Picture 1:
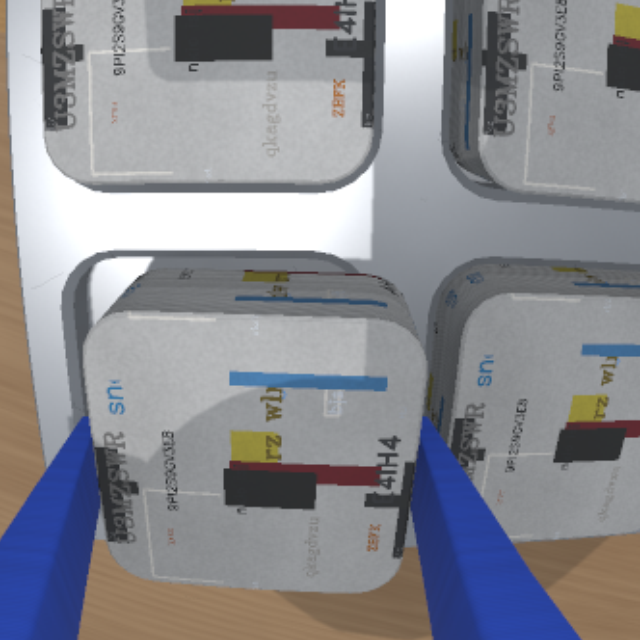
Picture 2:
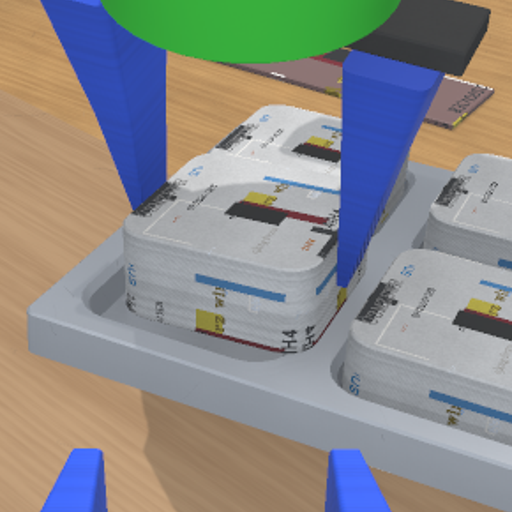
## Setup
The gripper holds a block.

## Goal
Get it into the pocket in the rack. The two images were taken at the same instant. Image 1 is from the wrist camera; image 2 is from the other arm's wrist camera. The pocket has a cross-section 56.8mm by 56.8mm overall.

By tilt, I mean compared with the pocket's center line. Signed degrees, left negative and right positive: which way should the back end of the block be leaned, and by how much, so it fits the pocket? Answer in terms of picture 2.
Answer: +3°
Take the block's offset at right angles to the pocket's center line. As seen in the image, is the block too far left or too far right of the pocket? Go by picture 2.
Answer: Too far right
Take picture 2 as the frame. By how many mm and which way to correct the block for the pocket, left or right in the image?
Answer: 9.0 mm left
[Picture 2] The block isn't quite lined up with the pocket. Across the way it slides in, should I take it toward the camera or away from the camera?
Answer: away
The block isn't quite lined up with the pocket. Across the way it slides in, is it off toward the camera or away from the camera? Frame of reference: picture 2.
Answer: toward
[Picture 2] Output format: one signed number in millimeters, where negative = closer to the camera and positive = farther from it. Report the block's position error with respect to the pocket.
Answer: -3.2
